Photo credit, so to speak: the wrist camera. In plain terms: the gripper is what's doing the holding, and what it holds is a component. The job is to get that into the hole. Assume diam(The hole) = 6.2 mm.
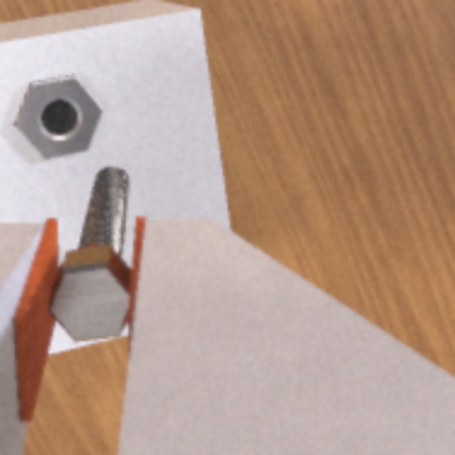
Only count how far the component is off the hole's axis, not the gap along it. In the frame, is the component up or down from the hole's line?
It's down from the line in the frame.
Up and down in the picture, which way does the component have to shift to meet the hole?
Up
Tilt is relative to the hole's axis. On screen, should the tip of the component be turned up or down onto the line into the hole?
down
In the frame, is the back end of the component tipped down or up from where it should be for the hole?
down
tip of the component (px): (112, 182)
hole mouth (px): (60, 118)
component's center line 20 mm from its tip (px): (102, 239)
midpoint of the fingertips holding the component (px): (98, 258)
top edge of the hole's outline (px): (60, 100)
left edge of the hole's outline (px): (41, 119)
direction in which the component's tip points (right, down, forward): [0.01, -0.20, 0.98]
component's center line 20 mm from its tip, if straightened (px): (145, 224)
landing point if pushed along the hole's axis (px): (75, 134)
